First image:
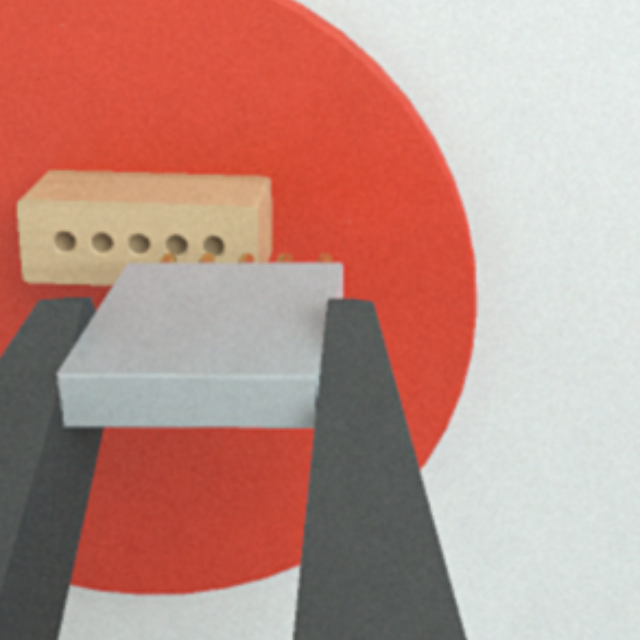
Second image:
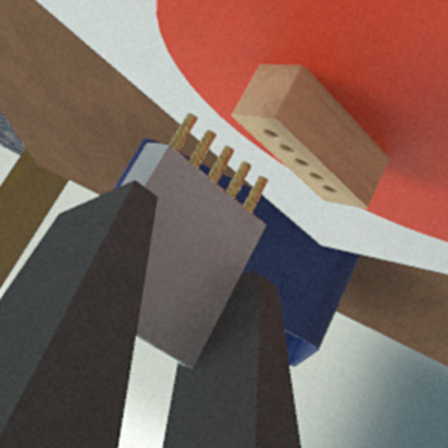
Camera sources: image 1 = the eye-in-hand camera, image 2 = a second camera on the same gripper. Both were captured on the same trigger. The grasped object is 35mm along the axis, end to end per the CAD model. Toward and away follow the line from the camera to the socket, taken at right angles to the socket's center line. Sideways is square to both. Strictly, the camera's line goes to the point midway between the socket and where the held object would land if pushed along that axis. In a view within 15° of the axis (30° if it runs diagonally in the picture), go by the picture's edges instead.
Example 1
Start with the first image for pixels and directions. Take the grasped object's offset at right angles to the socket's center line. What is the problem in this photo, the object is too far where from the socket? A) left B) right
B

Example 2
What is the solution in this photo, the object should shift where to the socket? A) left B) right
A

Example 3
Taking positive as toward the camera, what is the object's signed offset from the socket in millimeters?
+9 mm
